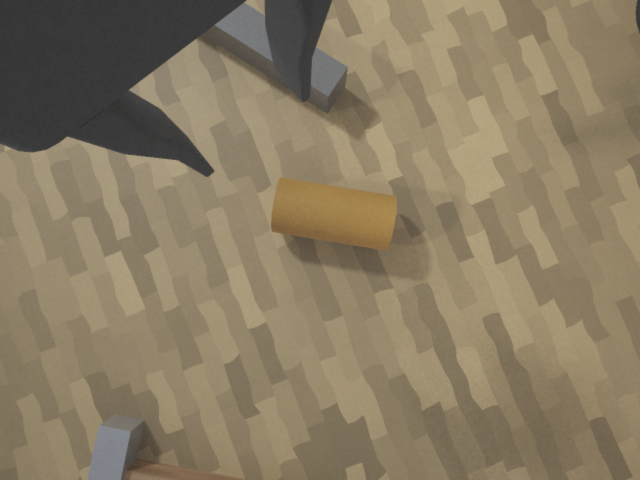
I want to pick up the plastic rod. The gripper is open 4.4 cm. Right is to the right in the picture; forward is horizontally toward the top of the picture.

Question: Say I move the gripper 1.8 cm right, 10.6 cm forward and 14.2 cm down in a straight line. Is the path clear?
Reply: No
